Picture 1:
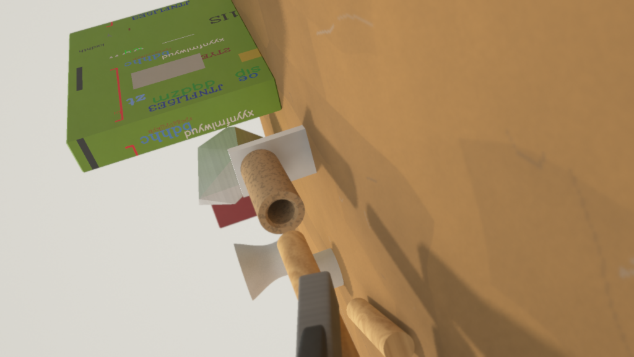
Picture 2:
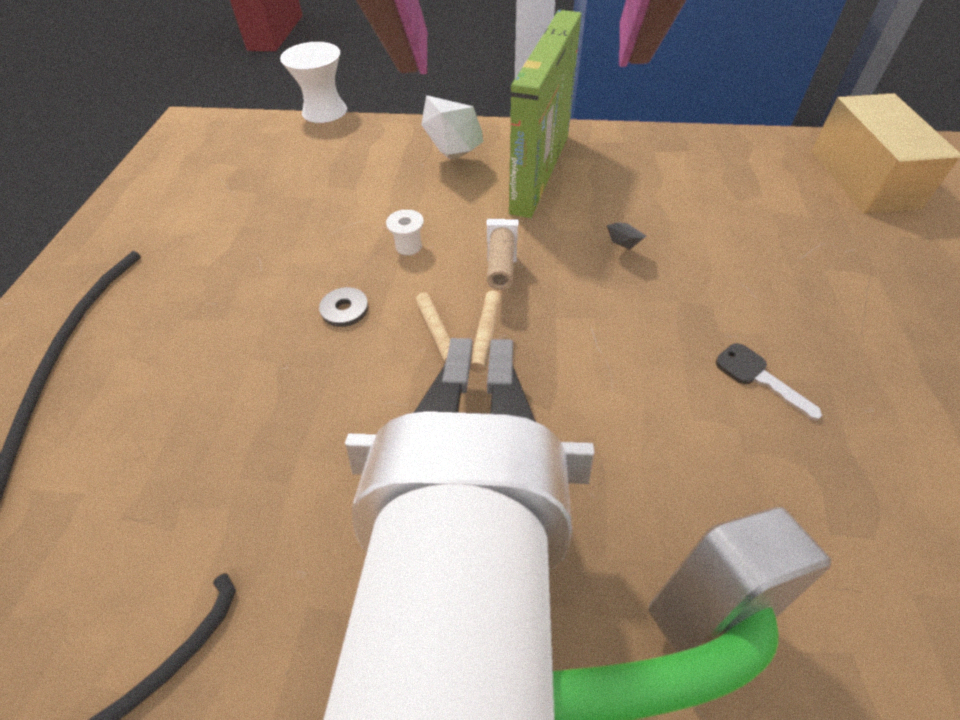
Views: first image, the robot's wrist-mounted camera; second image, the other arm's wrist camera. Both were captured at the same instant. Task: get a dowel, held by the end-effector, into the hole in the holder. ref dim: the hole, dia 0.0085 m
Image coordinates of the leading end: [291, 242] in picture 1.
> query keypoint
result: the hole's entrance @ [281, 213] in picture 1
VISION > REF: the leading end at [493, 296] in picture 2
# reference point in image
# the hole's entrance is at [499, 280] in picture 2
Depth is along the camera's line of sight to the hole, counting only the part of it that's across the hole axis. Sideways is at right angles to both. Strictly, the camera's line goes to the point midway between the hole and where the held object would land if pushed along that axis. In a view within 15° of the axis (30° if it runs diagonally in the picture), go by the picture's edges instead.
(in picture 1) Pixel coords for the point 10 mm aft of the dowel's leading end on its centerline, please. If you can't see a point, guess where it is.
[300, 263]

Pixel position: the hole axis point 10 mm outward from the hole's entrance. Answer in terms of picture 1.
[289, 228]

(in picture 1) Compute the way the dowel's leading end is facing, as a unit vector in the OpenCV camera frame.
[-0.28, -0.48, 0.83]

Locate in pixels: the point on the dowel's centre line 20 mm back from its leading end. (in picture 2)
[487, 323]

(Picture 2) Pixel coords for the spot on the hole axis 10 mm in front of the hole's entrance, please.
[499, 293]

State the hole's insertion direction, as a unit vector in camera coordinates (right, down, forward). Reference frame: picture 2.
[0.06, -0.79, 0.61]

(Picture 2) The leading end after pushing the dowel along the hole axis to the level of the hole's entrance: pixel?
[494, 279]

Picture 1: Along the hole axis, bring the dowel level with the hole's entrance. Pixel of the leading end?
[281, 222]

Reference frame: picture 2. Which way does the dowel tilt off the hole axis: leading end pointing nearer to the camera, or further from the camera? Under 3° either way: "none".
none

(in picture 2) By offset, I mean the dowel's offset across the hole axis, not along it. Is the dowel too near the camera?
Yes

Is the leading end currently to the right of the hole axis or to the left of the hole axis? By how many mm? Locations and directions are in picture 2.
3 mm left

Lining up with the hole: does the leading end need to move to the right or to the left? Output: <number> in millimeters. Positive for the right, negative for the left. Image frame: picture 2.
3
